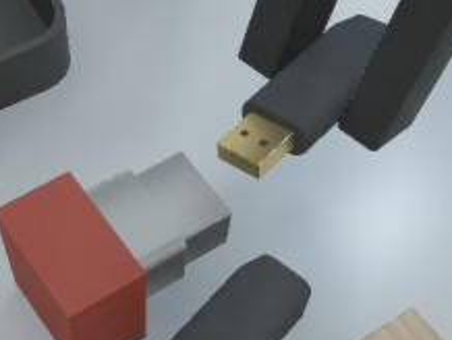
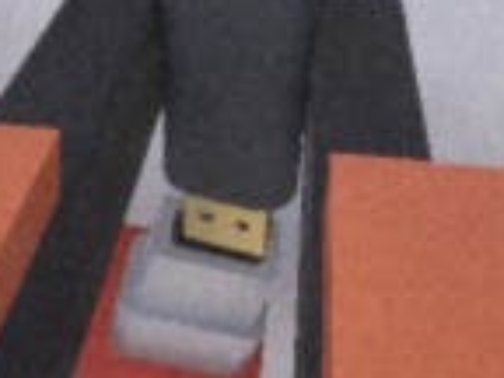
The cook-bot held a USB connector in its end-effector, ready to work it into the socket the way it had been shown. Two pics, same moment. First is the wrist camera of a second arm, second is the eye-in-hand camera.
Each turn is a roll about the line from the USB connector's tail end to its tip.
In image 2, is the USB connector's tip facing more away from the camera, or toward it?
away
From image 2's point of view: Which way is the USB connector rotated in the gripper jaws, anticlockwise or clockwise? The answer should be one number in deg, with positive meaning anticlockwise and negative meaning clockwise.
-12
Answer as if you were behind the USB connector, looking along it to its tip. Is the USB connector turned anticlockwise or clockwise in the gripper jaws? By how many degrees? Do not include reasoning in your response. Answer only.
12° clockwise
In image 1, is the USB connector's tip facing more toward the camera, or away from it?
toward
